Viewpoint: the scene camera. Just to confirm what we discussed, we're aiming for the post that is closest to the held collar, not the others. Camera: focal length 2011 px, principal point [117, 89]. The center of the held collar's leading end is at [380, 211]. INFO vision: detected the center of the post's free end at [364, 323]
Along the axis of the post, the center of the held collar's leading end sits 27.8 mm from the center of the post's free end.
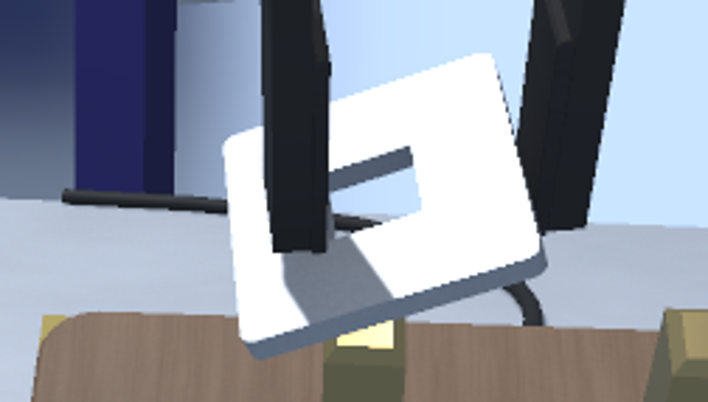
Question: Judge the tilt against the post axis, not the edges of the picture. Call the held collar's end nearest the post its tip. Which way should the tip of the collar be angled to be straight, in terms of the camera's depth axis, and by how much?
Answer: Away from the camera, 4.4°
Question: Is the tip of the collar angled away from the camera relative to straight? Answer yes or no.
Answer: no
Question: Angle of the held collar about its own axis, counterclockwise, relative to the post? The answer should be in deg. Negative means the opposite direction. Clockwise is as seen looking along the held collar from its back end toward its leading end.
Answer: 8.0
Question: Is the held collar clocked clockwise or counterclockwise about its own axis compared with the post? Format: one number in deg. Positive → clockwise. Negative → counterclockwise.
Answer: -8.0
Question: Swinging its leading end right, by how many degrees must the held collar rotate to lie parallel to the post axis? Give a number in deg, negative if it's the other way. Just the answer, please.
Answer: -20.5
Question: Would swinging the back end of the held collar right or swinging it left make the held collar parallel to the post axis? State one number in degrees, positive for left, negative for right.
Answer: -20.5
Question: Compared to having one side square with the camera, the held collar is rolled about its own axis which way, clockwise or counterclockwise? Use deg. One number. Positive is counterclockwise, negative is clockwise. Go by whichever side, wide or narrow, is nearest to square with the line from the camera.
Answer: -11.1
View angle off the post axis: 35.6 degrees
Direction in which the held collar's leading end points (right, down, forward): [0.40, 0.70, 0.60]
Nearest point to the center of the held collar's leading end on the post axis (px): [370, 207]
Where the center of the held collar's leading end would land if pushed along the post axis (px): [374, 327]
